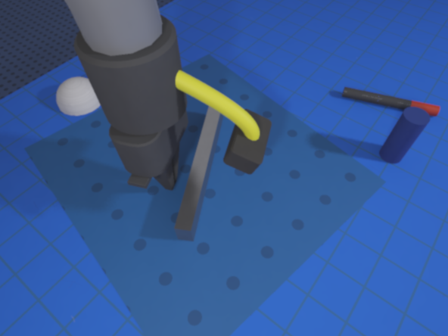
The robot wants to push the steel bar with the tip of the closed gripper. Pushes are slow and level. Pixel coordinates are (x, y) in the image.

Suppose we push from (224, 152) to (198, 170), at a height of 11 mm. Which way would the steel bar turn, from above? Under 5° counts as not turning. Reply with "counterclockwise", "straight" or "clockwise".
straight
